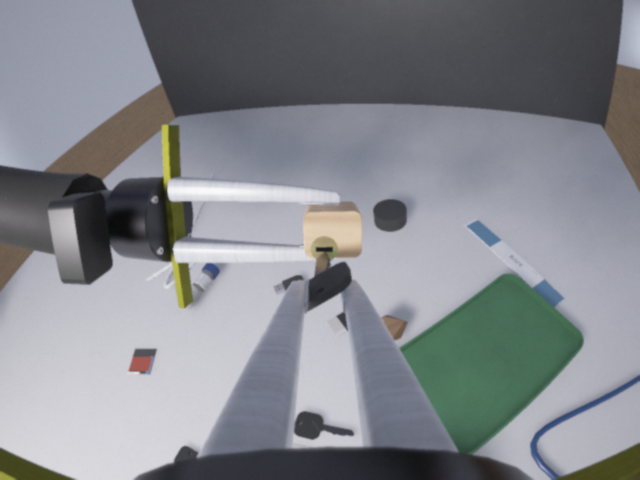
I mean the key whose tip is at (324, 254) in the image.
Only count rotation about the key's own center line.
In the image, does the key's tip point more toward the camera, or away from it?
Away

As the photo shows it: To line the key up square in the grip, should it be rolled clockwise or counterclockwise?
Clockwise

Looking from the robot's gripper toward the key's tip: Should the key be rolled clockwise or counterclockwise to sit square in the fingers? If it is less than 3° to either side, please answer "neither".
Clockwise

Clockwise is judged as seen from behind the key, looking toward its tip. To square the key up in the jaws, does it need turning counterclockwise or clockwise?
Clockwise

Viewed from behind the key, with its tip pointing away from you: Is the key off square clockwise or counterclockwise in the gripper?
Counterclockwise
